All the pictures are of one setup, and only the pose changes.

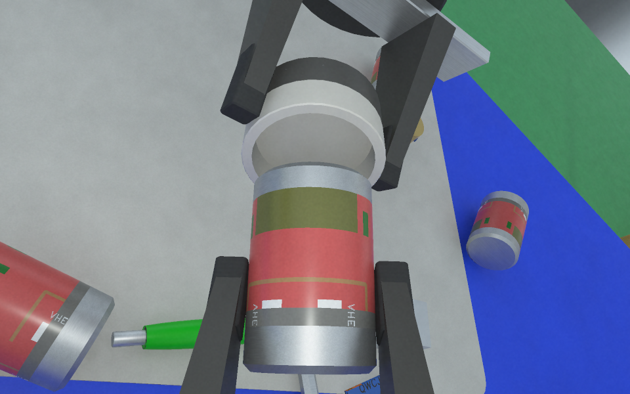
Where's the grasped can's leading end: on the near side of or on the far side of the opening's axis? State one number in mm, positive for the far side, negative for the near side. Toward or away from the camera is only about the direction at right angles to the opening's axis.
+3

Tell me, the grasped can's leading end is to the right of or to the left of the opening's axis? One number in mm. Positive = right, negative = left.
0
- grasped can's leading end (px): (312, 182)
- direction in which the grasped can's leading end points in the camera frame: [0.01, -0.94, 0.33]

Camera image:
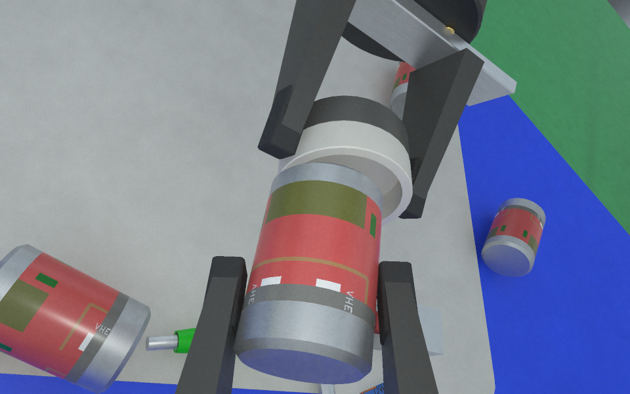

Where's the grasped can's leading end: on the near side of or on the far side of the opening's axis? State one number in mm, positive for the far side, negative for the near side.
-4

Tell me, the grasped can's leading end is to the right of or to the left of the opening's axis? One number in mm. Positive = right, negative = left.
-5
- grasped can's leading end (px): (327, 193)
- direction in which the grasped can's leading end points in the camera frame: [0.14, -0.82, 0.55]

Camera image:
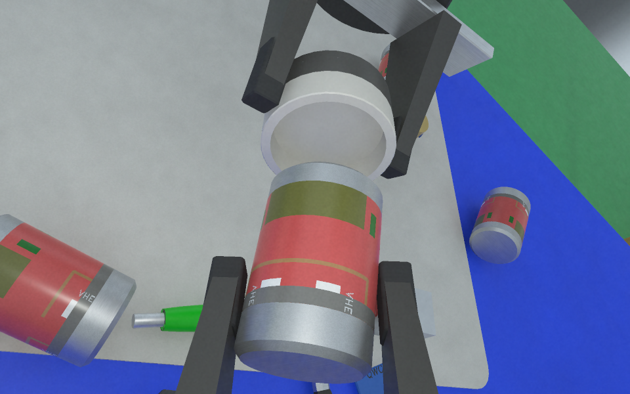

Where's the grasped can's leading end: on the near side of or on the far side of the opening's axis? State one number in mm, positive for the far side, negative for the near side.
+6

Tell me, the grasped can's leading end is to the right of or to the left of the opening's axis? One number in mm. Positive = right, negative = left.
0
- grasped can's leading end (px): (326, 192)
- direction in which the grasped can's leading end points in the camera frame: [0.14, -0.83, 0.54]
